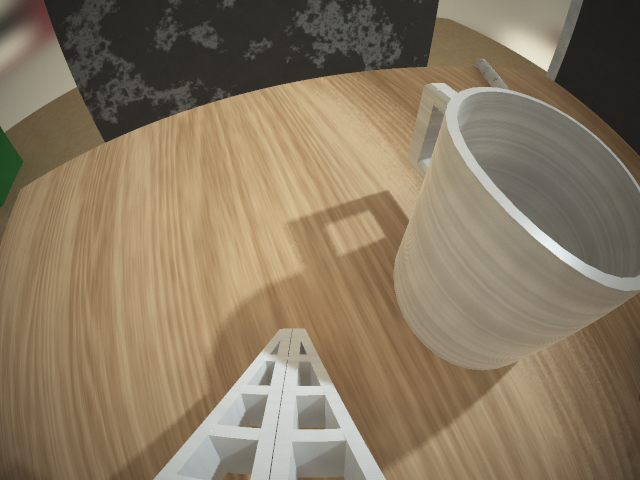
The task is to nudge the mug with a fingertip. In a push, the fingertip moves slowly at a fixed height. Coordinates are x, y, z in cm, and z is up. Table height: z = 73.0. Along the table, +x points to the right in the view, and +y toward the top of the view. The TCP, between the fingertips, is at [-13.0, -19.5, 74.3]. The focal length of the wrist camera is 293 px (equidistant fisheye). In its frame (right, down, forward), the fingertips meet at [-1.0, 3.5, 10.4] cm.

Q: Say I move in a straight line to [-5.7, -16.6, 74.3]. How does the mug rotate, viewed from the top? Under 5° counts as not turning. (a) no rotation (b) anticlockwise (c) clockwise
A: a

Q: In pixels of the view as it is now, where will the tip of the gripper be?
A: [461, 265]

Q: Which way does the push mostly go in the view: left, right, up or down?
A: right

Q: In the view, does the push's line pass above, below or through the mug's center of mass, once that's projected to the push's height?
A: Through it
